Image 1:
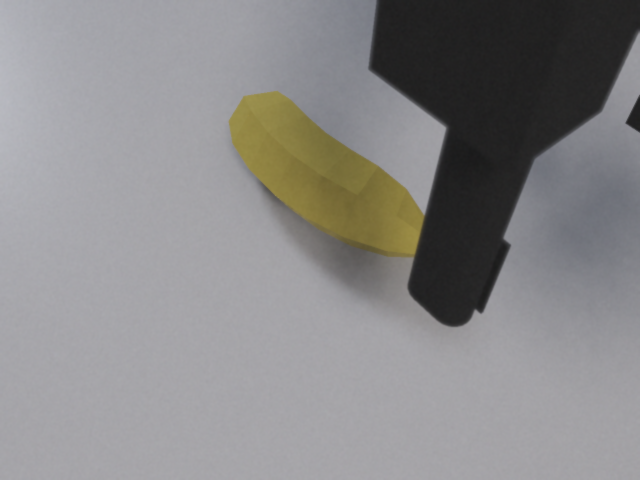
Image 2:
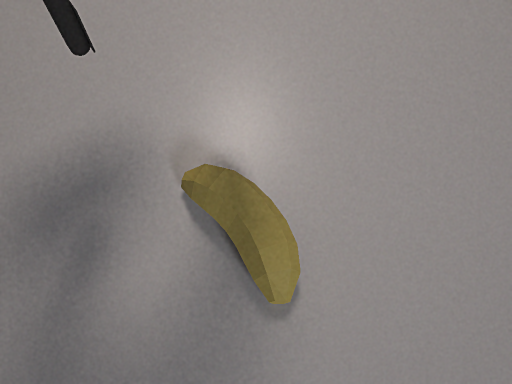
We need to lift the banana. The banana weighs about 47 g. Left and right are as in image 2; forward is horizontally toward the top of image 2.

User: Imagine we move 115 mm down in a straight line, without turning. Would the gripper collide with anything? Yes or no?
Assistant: Yes
